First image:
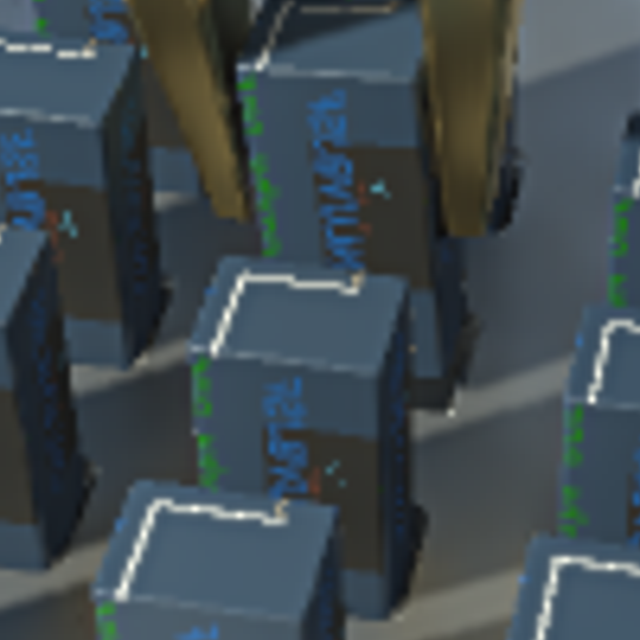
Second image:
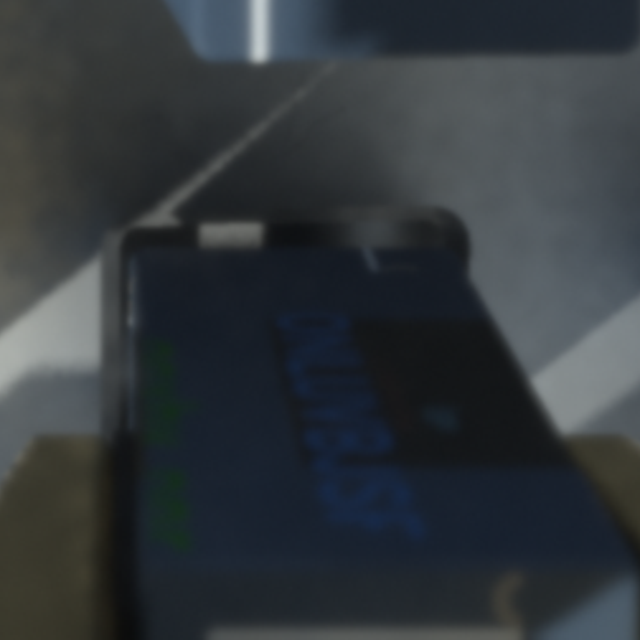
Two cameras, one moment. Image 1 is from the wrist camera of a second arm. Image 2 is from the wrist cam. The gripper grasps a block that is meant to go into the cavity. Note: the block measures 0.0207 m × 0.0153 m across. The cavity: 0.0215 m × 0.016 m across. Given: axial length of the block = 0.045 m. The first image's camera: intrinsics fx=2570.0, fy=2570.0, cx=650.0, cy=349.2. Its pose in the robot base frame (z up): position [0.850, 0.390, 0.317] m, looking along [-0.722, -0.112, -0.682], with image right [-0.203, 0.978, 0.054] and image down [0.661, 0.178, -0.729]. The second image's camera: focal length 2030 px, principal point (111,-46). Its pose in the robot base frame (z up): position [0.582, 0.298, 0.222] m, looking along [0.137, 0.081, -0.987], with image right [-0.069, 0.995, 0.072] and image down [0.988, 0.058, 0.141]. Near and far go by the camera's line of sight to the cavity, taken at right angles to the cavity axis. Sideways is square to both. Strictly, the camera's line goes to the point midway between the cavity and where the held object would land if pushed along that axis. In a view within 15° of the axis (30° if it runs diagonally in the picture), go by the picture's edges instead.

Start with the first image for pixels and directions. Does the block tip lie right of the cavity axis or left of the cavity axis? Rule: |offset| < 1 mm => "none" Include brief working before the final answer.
Tip at (376,332), cavity at (376,350)
Gap along the axis ≈ 3.1 mm
Pushed straight in, it lands at (376,350)
Its miss has a component of 0.4 px right
Scale that way ≈ 8.04 px/mm
Offset = 0.4 / 8.04 = 0.0 mm
=> none

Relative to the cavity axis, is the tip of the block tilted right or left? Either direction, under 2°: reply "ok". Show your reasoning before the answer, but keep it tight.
Tip at (376,332)
30 mm back along its center line: (353,141)
If it were straight, that would be at (371,142)
The difference has a component of 18.3 px left
At about 8.65 px/mm, that's 18.3 / 8.65 = 2.1 mm
Its tail end leans asin(2.1 / 30) = 4° that way, so its tip points right
=> right

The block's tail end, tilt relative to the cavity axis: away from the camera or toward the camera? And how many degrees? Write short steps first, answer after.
Tip at (376,332)
30 mm back along its center line: (353,141)
If it were straight, that would be at (371,142)
The difference has a component of 2.5 px away from the camera
At about 5.38 px/mm, that's 2.5 / 5.38 = 0.5 mm
Its tail end leans asin(0.5 / 30) = 1° that way, so its tip points toward the camera
=> away, 1°
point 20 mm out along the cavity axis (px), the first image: (373,229)
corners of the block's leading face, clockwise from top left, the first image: (309,285), (469,297), (446,380), (280,367)
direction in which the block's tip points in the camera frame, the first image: [0.02, 0.74, 0.68]
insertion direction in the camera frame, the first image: [-0.05, 0.73, 0.68]
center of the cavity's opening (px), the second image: (285,348)
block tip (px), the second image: (293,362)
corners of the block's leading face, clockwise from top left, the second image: (130,246), (458,246), (453,476), (130,476)
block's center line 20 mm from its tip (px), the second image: (326,489)
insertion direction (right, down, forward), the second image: [-0.07, -0.14, 0.99]
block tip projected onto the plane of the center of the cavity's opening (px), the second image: (285,346)
